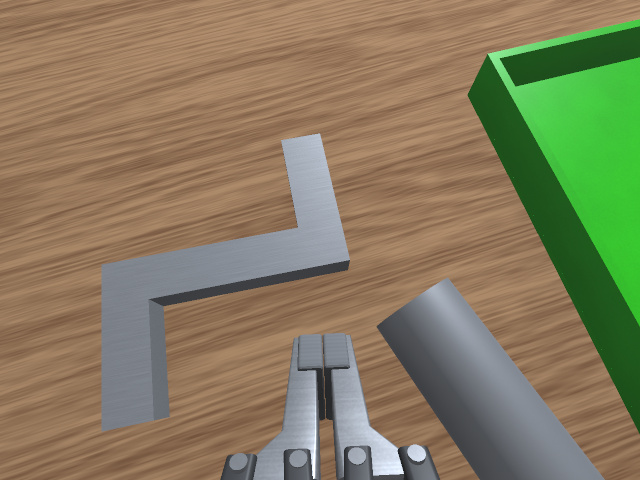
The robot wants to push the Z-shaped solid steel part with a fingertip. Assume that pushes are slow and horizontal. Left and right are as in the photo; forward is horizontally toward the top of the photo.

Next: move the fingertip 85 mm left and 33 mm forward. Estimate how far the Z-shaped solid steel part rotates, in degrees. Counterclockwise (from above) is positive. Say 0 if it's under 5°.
-23
